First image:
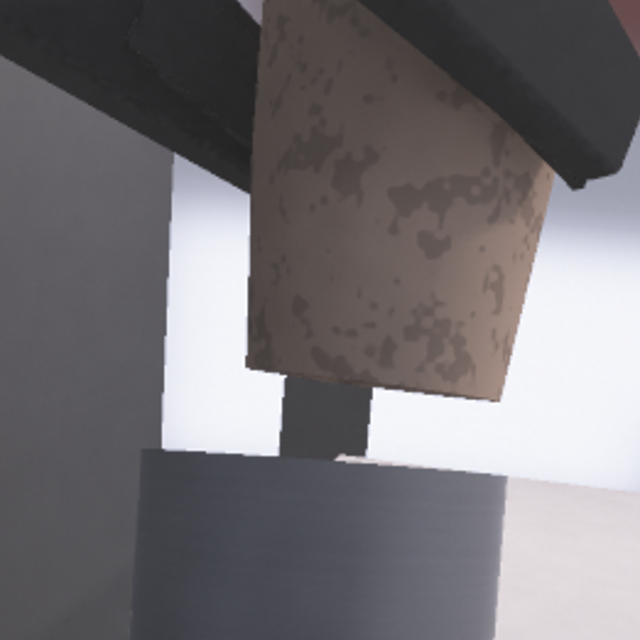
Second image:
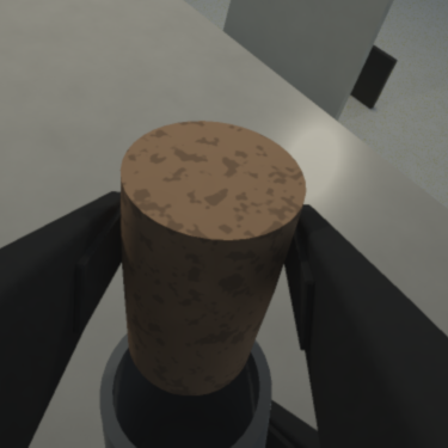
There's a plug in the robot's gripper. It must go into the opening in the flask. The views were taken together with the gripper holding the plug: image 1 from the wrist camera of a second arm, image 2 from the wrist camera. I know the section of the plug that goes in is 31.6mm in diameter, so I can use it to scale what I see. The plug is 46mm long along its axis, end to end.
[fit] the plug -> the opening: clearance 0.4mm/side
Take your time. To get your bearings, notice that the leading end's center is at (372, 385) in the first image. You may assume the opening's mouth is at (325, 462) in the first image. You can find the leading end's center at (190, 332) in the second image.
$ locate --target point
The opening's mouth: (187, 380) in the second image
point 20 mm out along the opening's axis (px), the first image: (339, 271)
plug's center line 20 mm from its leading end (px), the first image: (398, 196)
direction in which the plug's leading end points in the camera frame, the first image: [-0.13, 0.99, 0.11]
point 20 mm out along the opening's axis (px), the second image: (187, 321)
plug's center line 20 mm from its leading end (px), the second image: (199, 269)
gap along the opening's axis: 9 mm
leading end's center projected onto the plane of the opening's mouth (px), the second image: (190, 356)
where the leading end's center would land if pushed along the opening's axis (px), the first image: (366, 466)

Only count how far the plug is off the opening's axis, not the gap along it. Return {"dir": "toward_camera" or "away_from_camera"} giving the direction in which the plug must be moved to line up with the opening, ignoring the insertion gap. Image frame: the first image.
{"dir": "toward_camera"}

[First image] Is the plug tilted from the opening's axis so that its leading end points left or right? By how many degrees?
3 deg left

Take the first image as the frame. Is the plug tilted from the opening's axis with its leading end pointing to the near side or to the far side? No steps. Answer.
far side

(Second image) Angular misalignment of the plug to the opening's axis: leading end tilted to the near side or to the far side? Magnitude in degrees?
0 deg
